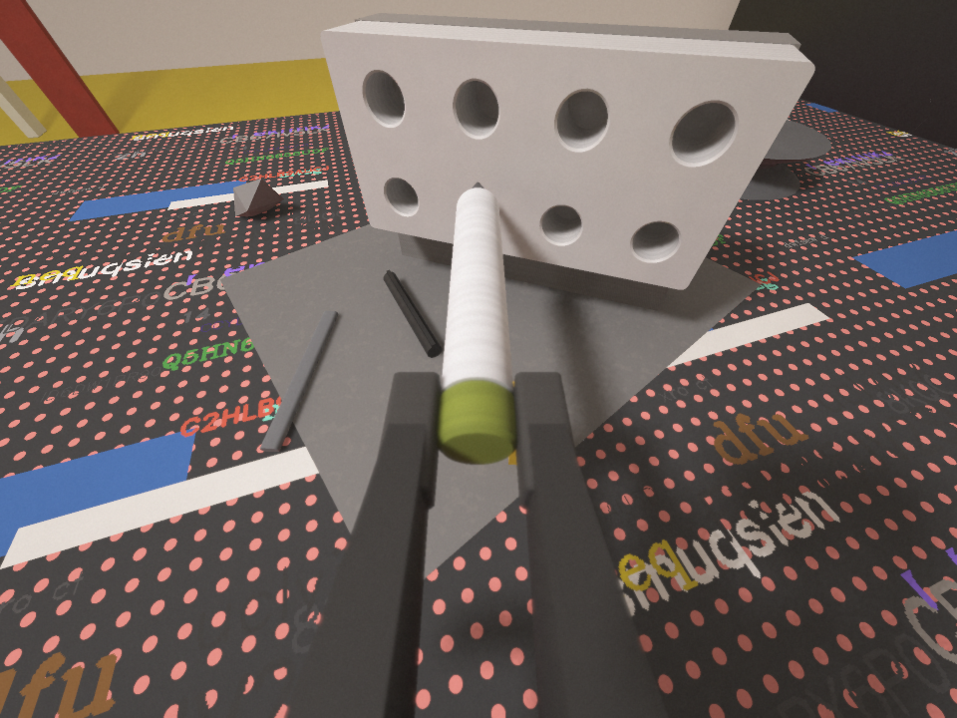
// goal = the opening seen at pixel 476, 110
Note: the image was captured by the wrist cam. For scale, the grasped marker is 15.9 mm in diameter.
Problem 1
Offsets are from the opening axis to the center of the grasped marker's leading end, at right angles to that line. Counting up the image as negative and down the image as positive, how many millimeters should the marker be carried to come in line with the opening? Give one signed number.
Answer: -23.8 mm
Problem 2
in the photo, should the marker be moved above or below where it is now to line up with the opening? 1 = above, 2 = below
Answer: 1
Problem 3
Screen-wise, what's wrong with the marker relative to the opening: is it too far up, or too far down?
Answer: It's too far down on the screen.
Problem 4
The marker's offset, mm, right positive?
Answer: 2.9 mm
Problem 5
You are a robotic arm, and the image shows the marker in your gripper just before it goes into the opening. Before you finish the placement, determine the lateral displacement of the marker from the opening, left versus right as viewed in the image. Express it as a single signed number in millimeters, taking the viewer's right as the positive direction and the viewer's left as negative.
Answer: +2.9 mm
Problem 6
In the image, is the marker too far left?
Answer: No
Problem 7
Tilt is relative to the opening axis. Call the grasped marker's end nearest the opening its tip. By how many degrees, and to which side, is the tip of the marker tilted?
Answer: 20° to the left
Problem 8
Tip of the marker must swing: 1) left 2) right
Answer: 2
